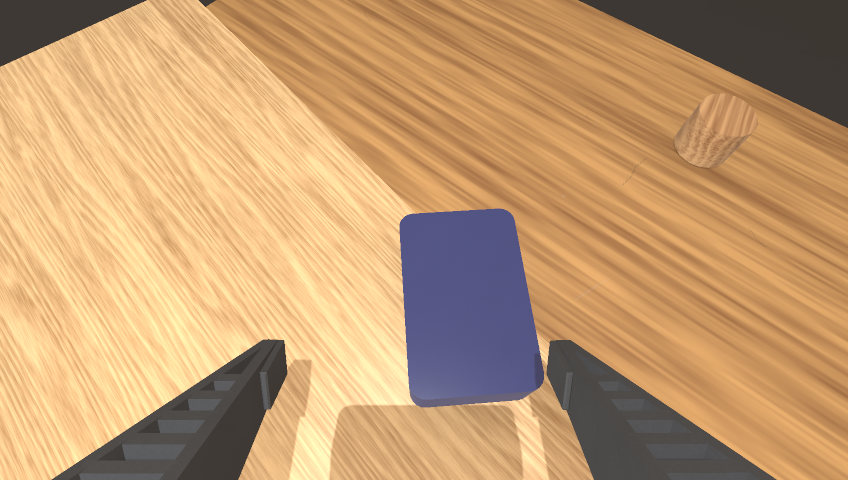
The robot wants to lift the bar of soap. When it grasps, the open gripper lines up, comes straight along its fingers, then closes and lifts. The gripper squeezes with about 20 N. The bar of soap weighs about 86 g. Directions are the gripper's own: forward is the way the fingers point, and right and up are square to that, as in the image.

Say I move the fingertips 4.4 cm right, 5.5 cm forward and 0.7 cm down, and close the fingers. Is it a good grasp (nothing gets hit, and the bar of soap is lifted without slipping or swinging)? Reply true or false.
false

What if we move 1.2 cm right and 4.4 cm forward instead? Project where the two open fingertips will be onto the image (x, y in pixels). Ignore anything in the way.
(343, 299) and (548, 300)

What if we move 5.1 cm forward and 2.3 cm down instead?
(321, 338) and (513, 339)

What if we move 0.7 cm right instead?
(307, 355) and (568, 355)

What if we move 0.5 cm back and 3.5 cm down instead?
(290, 452) and (542, 451)

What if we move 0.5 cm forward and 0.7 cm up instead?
(288, 330) and (545, 330)

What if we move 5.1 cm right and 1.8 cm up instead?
(438, 308) and (707, 309)

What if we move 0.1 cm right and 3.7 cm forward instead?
(312, 306) and (524, 307)
